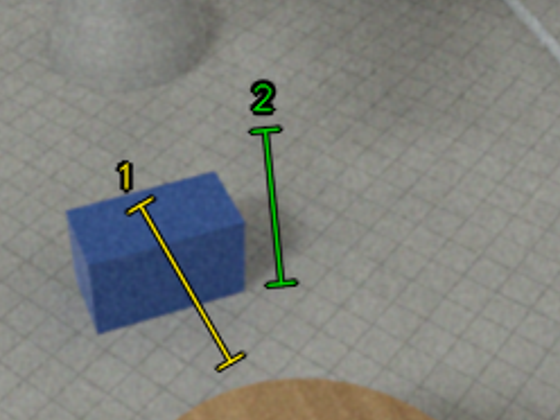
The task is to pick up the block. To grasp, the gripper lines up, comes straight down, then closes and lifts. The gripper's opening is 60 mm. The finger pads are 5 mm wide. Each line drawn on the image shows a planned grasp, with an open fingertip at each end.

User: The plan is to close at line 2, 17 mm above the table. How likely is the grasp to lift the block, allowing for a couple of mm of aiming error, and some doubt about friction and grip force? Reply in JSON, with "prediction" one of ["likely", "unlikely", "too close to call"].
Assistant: {"prediction": "unlikely"}
